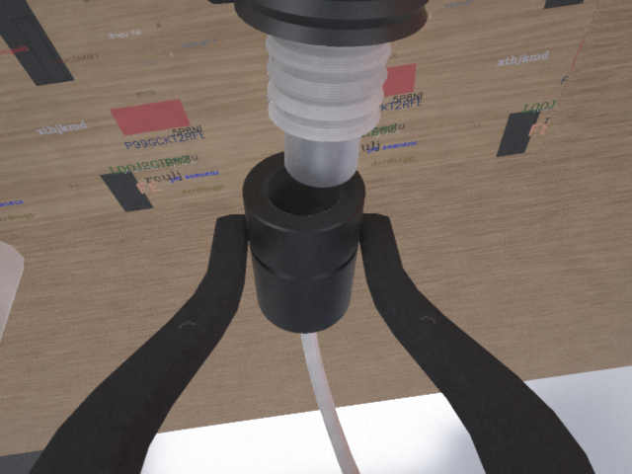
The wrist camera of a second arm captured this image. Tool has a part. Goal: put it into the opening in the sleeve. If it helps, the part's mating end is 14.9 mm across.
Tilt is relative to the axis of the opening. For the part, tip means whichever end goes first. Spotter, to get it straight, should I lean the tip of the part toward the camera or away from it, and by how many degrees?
Away from the camera, 2°
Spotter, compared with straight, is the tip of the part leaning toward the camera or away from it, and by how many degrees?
Toward the camera, 2°
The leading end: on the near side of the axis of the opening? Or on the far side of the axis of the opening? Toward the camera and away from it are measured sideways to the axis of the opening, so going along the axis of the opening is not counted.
Far side
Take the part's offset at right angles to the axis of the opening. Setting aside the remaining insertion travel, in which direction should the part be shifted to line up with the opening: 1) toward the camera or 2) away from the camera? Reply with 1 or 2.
1
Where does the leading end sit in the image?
(320, 165)
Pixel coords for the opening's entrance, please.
(304, 186)
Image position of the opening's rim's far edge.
(305, 161)
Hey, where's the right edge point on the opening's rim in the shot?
(342, 186)
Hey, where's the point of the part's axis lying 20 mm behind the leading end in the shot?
(326, 72)
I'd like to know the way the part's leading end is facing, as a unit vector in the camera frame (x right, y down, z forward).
[-0.05, 0.69, 0.72]
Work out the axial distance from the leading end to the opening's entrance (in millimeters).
2.9
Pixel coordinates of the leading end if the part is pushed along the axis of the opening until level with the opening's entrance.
(320, 175)
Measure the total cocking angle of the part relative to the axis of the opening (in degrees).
3
